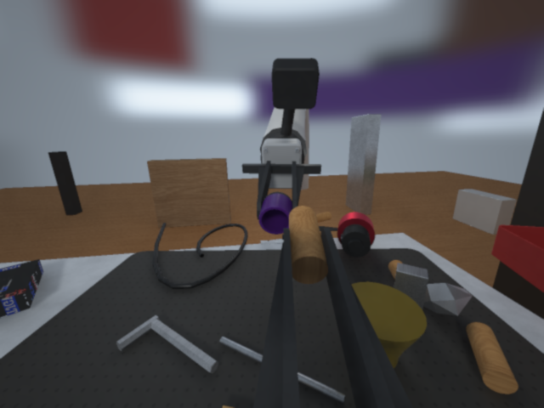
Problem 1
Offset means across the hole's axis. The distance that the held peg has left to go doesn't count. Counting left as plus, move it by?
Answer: 18.2 mm

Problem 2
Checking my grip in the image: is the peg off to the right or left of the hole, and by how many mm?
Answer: Right, 18.2 mm

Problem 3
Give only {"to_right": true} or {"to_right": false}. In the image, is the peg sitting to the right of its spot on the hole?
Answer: {"to_right": true}

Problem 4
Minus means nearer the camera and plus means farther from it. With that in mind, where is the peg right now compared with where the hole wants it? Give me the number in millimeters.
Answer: -8.1 mm

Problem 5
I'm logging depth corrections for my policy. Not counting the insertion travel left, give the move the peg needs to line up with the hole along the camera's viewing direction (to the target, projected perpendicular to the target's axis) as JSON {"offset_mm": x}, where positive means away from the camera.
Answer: {"offset_mm": 8.1}

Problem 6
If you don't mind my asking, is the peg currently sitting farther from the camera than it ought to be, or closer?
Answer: closer

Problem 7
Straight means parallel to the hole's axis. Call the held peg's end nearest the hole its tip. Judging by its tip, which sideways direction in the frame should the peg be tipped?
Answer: Right

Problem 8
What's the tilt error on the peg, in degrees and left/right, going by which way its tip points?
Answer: 3° left

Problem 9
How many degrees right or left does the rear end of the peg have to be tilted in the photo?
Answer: 3° left.
